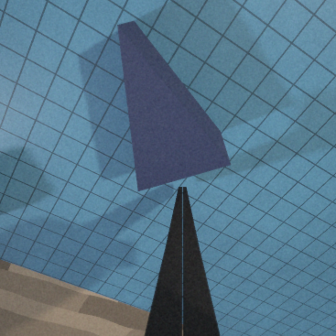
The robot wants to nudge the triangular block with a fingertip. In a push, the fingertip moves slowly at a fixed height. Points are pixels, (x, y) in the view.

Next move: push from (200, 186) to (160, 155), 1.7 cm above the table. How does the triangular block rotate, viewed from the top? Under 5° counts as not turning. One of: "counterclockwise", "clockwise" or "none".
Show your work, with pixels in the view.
In the view, it goes mostly left.
The center of mass is at (167, 120).
The push's line passes below the center of mass.
Pushing left, below the center of mass, turns it clockwise.
Answer: clockwise
